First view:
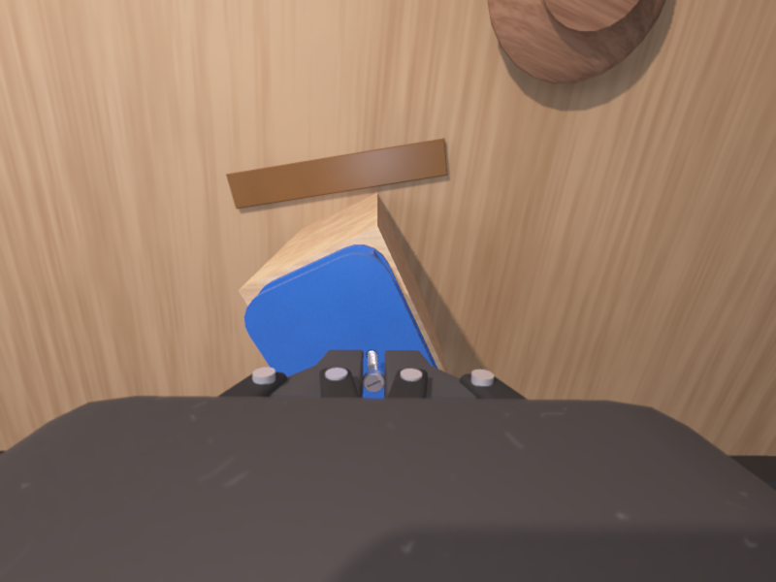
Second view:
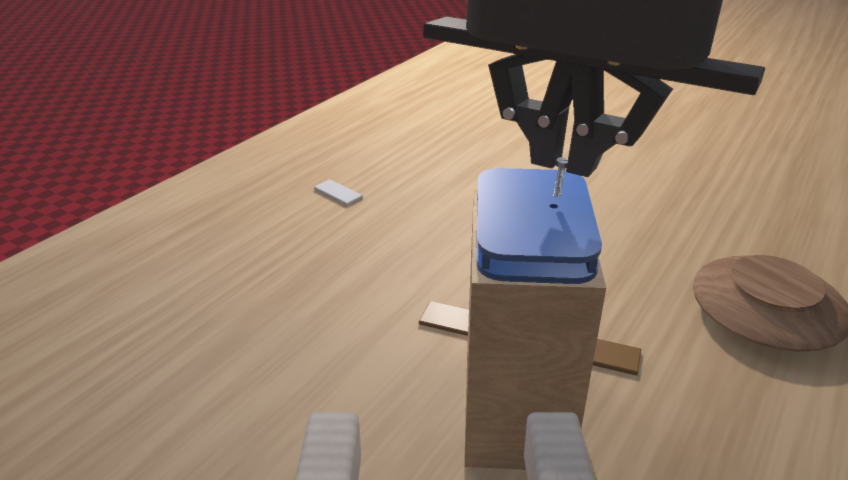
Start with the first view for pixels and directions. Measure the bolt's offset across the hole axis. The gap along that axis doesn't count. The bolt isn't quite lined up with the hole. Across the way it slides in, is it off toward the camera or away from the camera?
toward

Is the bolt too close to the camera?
Yes.

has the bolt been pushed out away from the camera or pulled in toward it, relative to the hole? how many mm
pulled in toward the camera, 2.4 mm

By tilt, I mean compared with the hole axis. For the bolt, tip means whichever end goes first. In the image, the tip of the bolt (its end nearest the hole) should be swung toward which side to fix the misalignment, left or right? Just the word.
right

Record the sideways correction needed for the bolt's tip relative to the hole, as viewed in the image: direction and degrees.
Right, 2°

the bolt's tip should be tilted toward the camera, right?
yes

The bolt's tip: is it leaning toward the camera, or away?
away

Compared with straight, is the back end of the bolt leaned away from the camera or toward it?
Toward the camera
